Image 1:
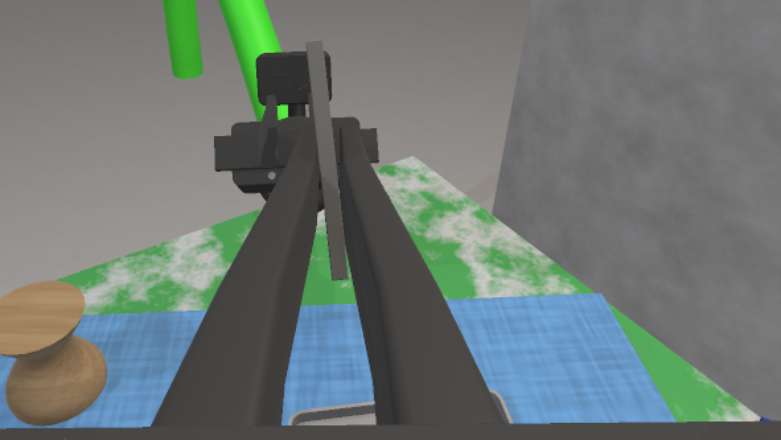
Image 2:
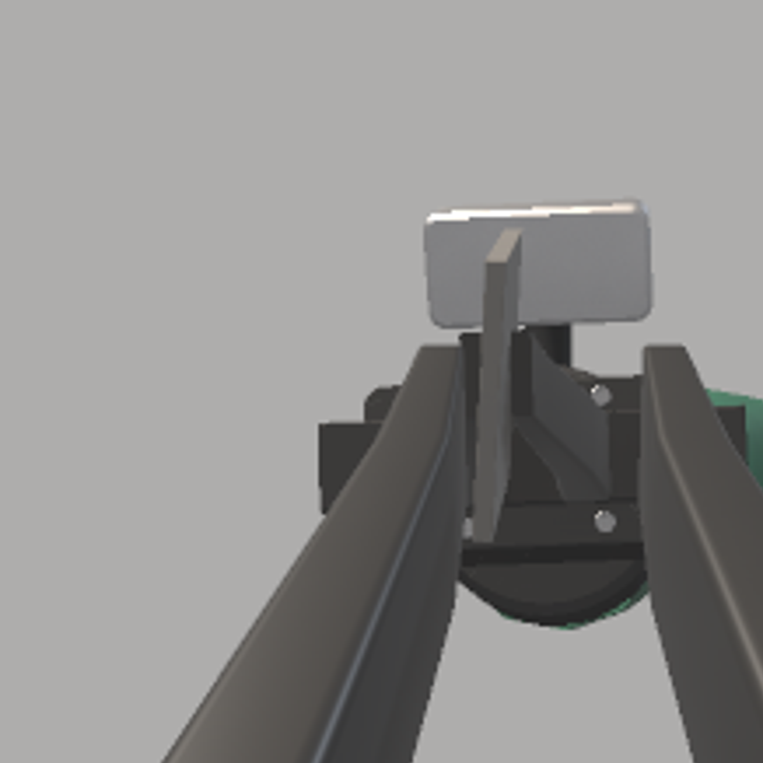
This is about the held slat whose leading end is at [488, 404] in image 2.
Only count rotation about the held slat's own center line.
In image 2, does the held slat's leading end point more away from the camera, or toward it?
Toward
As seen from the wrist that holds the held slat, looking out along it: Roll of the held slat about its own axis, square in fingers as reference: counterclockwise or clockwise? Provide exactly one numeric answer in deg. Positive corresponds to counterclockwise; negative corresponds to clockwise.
6
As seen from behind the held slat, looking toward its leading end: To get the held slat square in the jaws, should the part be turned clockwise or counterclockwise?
Clockwise
